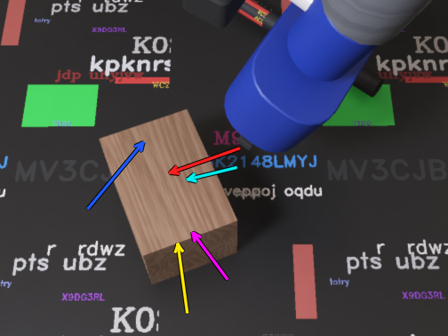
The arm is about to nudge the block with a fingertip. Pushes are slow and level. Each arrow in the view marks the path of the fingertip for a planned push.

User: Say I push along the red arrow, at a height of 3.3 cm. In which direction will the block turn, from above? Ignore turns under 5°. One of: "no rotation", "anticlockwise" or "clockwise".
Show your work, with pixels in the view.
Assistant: The push goes from [238, 148] to [170, 172].
In the view, it goes mostly left.
The center of mass is at [169, 196]. Projected to the push's height, it's at [168, 192].
The push's line passes above the center of mass.
Pushing left, above the center of mass, turns it counterclockwise.
Answer: anticlockwise
